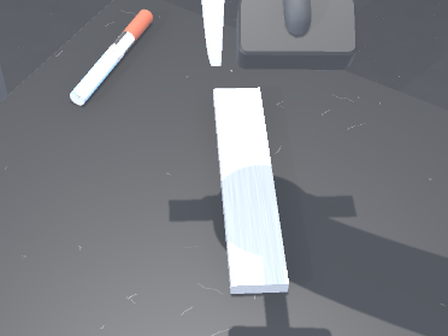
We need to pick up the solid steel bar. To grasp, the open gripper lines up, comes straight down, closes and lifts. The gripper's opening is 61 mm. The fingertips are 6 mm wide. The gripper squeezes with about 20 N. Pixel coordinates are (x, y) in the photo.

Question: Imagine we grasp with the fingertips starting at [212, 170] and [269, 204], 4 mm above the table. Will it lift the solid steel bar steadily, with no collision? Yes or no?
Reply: No
